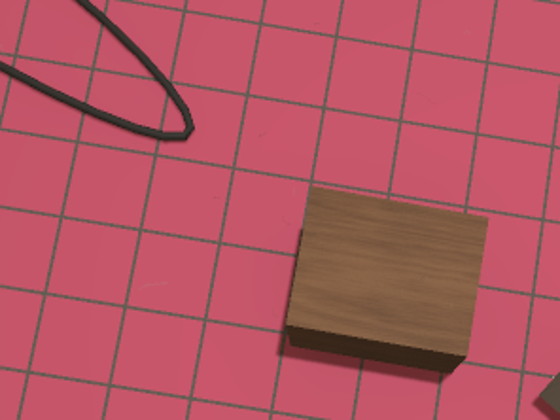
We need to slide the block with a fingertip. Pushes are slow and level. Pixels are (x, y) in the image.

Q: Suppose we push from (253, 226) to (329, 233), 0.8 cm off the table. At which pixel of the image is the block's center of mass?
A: (384, 284)

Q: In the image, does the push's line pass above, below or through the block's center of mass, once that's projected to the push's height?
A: Above it

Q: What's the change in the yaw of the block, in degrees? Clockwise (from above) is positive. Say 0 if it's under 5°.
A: 6
